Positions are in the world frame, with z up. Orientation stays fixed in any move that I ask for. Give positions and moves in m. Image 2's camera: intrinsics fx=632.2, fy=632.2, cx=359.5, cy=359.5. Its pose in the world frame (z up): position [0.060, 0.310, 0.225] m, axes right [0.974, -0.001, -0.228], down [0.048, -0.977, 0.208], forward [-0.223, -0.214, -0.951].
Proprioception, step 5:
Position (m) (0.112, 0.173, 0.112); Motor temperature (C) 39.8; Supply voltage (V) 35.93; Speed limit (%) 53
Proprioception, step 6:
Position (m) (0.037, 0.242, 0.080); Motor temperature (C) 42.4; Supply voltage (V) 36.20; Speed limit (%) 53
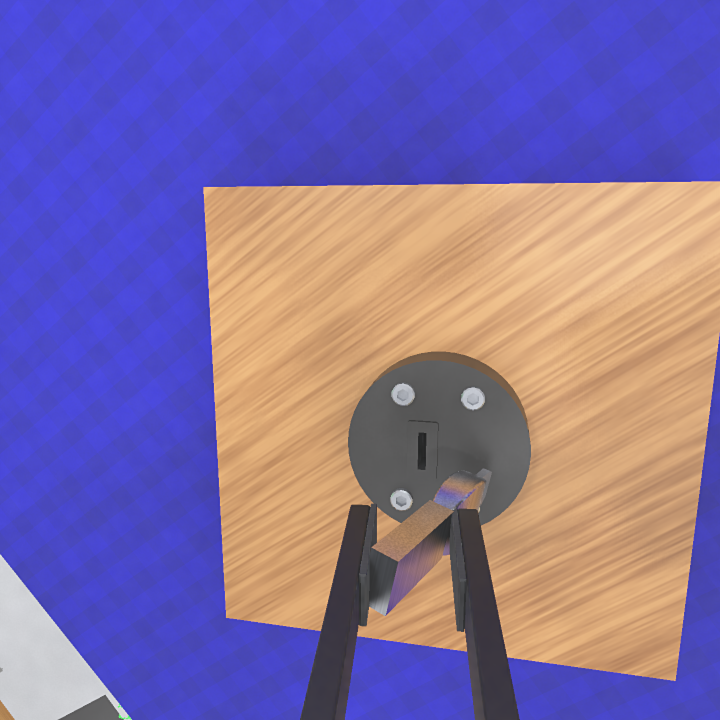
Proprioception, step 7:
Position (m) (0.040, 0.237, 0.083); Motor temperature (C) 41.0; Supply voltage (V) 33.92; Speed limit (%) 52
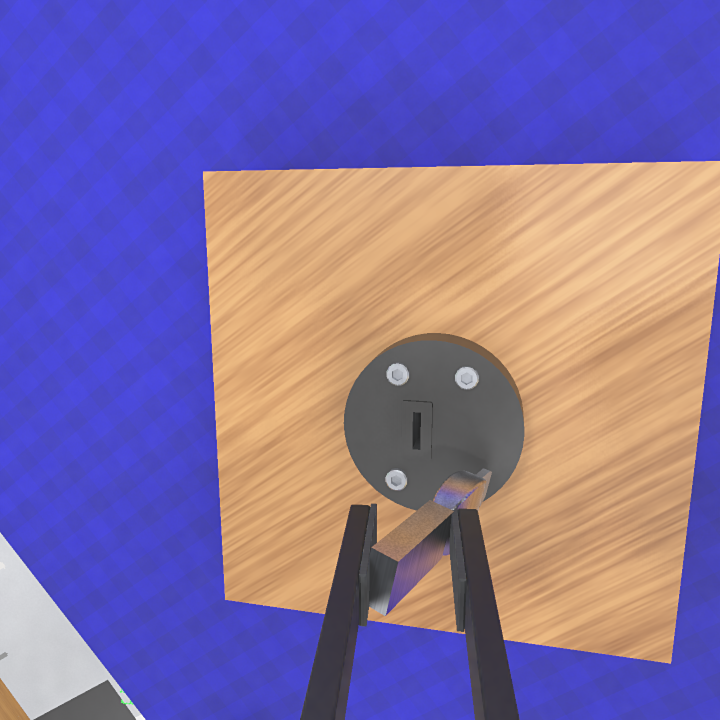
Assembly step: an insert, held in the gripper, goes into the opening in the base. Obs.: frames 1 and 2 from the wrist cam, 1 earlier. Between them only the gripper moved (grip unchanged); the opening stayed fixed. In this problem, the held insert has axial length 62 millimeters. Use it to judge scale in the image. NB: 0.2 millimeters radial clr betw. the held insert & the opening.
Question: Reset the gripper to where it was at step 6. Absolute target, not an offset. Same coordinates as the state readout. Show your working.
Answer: Now at (0.040, 0.237, 0.083)
Move by (-0.003, 0.005, -0.003)
x: 0.040 - 0.003 = 0.037
y: 0.237 + 0.005 = 0.242
z: 0.083 - 0.003 = 0.080
Answer: (0.037, 0.242, 0.080)
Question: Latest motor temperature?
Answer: 41.0 C
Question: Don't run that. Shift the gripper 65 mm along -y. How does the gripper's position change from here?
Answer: (0.000, -0.065, 0.000)
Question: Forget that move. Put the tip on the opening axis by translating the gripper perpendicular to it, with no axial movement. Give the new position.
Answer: (0.019, 0.249, 0.083)
